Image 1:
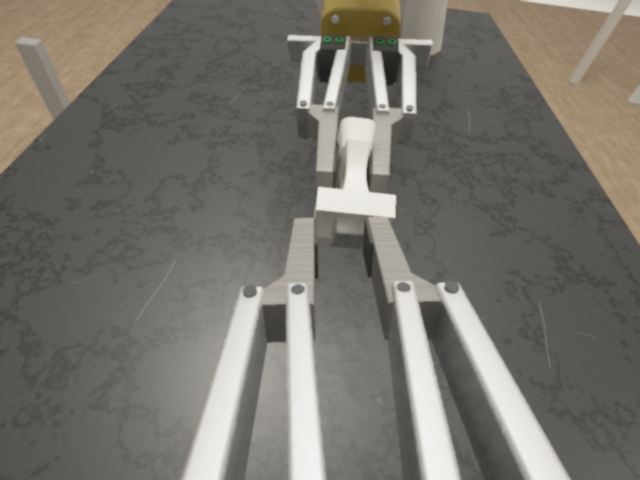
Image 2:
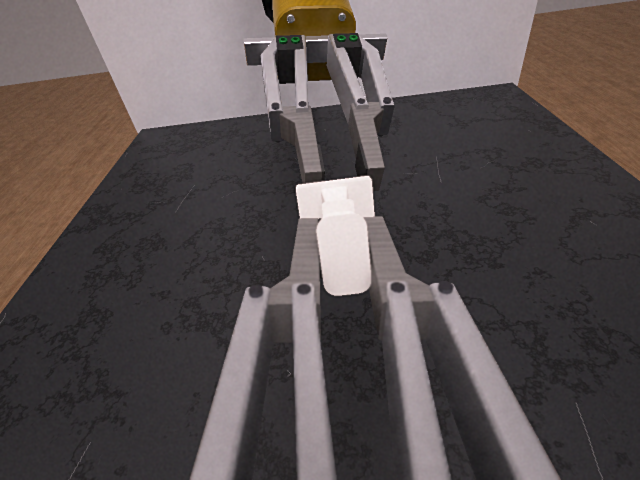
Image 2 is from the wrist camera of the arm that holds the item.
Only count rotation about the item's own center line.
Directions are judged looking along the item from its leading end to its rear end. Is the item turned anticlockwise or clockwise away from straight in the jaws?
clockwise
